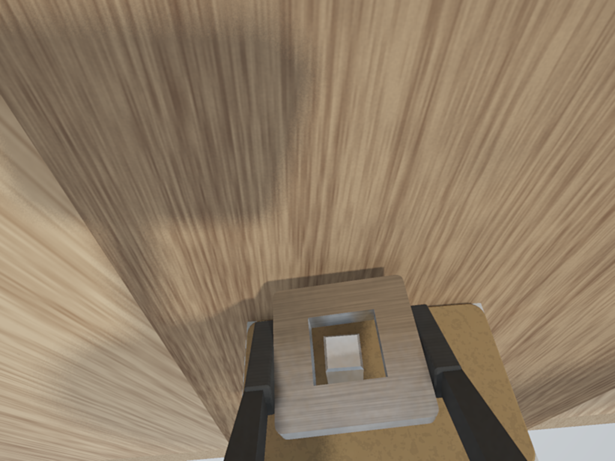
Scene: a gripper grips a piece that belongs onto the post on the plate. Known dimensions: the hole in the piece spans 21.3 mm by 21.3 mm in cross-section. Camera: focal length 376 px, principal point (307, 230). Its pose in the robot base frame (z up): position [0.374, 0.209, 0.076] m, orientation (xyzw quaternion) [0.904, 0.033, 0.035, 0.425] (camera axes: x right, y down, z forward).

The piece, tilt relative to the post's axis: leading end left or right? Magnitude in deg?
2° right

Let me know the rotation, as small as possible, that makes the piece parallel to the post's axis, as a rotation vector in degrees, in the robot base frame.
[0, 0, -2]

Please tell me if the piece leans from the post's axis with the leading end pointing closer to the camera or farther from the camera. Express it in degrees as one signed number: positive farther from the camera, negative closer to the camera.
0

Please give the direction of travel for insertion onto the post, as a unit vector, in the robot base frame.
[0.19, -0.98, 0.00]

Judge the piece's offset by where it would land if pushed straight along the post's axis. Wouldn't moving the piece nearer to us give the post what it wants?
No

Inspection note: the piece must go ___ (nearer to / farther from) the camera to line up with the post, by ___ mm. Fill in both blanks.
Farther from, 2.0 mm

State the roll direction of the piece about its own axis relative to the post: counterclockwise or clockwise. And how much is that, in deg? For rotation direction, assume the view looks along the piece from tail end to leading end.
2° counterclockwise

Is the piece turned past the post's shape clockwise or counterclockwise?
counterclockwise
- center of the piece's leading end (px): (346, 354)
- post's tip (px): (342, 351)
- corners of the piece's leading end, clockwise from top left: (277, 302), (400, 285), (437, 422), (280, 440)
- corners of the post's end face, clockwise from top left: (325, 337), (356, 334), (360, 366), (327, 368)
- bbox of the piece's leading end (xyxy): [277, 285, 437, 440]
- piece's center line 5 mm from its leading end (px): (345, 348)
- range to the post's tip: 12.9 cm
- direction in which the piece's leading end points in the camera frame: [0.14, 0.62, 0.77]
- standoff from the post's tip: 1.9 mm
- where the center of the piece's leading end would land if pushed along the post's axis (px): (347, 357)
